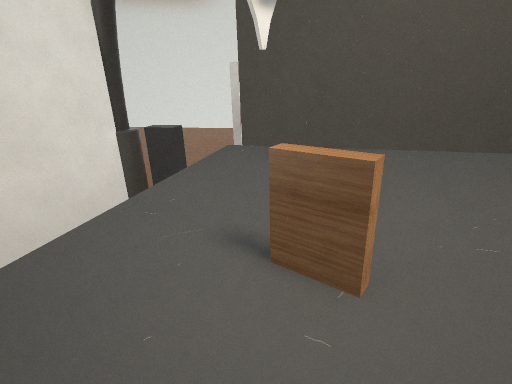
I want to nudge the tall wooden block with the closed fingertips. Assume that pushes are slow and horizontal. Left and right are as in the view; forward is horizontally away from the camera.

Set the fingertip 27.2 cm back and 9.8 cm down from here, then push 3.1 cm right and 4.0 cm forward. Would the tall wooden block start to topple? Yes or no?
Yes
